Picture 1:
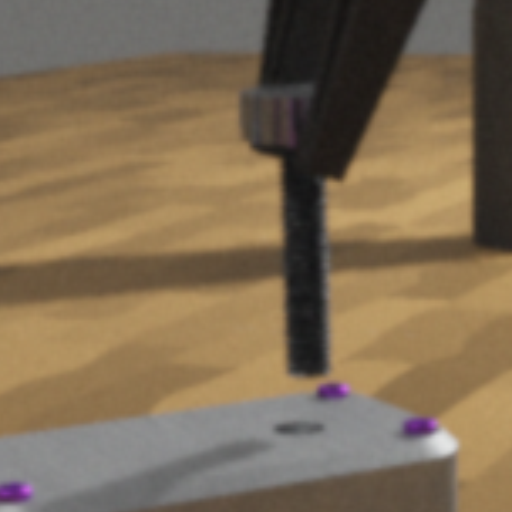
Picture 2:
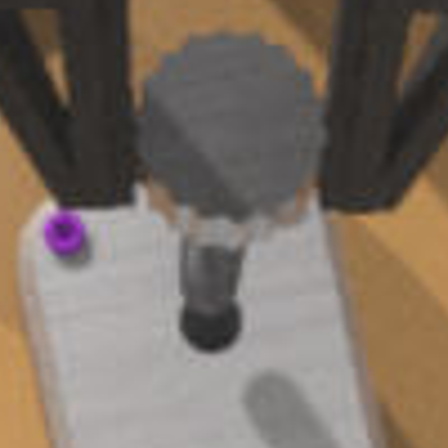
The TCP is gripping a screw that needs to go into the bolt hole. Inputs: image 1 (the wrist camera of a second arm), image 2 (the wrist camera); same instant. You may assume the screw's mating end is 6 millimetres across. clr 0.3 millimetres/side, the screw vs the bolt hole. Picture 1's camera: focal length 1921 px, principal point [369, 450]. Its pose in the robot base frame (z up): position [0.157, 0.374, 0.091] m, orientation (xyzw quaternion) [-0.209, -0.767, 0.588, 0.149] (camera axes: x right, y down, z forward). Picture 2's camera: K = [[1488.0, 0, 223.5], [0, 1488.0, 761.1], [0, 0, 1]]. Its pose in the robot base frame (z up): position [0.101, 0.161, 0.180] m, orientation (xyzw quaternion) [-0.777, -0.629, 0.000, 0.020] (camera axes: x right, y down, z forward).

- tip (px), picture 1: [308, 373]
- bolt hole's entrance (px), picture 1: [299, 428]
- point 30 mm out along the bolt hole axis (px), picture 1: [292, 181]
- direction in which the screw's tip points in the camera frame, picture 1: [0.02, 0.95, 0.30]
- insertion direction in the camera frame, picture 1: [0.02, 0.96, 0.26]
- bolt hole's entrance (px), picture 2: [211, 321]
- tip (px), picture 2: [208, 283]
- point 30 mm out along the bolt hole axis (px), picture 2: [216, 199]
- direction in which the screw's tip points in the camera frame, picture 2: [-0.06, 0.02, 1.00]
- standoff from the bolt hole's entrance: 0.67 cm
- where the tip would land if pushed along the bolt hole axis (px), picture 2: [207, 306]
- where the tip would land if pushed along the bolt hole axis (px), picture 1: [310, 426]

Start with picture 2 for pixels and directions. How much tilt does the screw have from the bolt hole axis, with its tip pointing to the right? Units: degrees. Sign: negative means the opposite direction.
-2

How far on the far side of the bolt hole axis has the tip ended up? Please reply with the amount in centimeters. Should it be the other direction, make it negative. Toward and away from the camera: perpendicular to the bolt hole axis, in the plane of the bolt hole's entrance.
0.15

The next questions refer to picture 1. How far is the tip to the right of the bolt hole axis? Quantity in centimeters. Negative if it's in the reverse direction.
0.14

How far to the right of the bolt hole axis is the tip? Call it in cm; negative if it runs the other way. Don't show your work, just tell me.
0.14

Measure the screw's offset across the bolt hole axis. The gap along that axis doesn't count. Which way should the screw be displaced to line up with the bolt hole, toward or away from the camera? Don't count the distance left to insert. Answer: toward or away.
toward

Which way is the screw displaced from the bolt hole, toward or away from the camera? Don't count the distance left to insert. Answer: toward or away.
away
